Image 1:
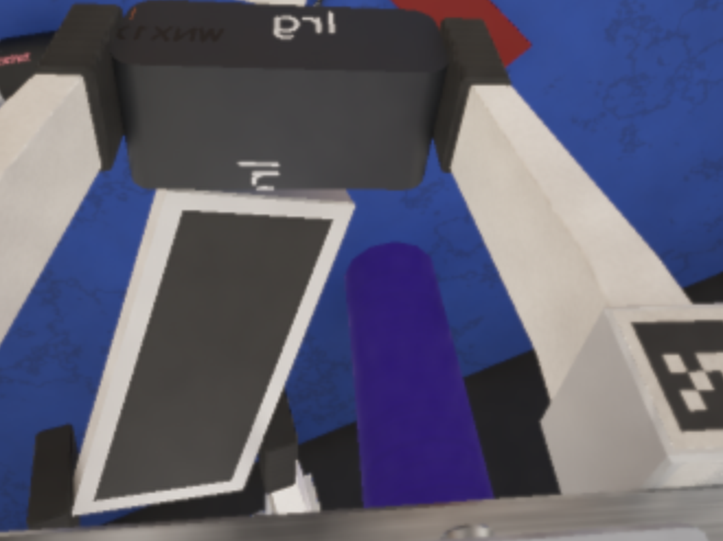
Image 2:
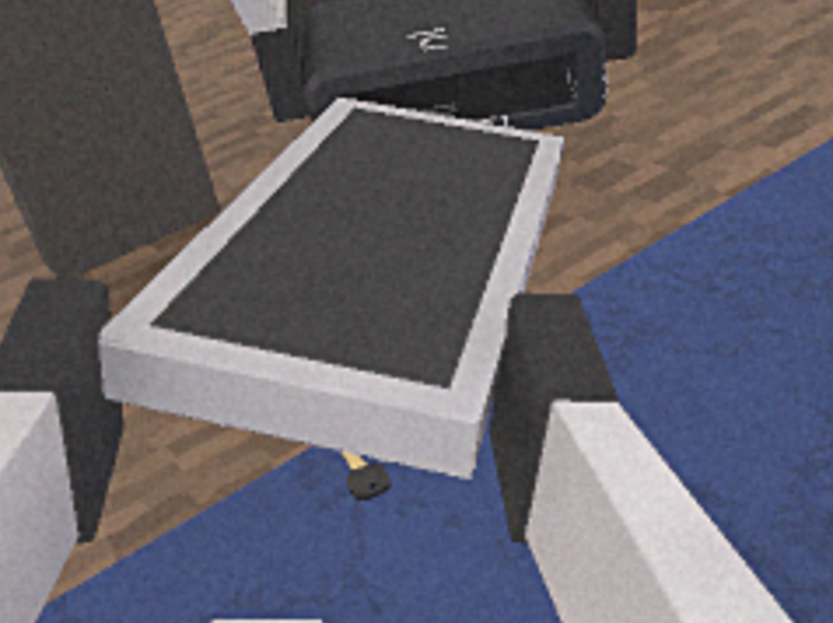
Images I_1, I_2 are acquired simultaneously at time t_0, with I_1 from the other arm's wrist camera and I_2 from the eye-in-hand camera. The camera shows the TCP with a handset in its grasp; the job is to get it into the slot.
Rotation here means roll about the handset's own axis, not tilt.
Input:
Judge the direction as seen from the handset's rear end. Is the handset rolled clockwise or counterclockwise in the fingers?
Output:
clockwise

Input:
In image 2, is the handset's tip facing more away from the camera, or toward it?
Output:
away
